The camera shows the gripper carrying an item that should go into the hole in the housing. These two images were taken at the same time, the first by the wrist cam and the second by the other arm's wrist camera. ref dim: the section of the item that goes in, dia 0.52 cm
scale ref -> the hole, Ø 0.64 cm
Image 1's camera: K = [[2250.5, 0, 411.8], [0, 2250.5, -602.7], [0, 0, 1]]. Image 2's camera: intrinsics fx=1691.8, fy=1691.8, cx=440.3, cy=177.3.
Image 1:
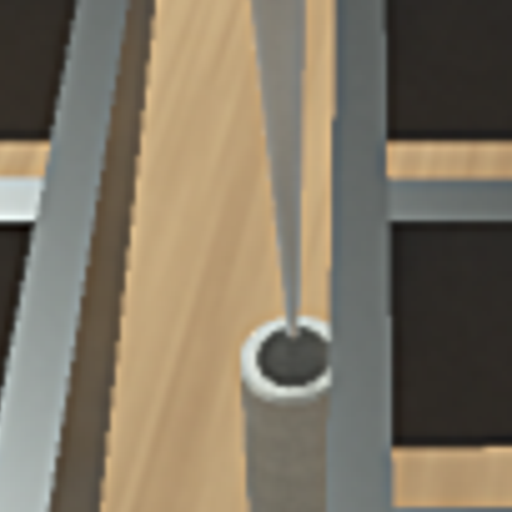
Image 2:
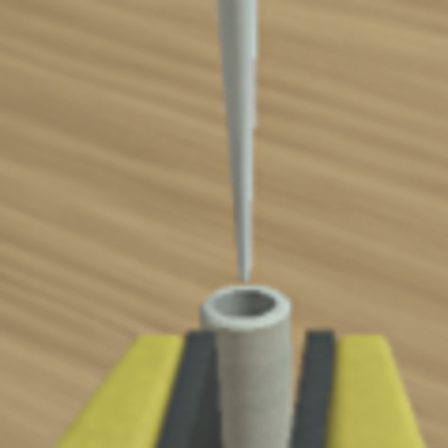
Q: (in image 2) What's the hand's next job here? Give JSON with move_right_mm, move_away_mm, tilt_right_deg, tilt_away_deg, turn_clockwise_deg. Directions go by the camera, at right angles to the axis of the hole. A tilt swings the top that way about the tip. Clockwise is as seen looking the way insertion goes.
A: {"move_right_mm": 0.0, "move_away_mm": 0.0, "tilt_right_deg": 0, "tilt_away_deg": 0, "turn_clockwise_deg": 0}
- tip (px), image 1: (293, 332)
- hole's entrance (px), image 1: (294, 356)
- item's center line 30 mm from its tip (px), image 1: (280, 53)
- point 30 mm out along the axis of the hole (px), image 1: (282, 81)
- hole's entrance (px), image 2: (244, 304)
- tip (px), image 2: (243, 279)
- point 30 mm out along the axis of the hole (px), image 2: (236, 22)
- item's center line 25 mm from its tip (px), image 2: (237, 44)
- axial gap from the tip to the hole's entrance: 3 mm
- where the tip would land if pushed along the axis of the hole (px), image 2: (244, 304)
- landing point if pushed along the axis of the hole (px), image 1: (294, 356)
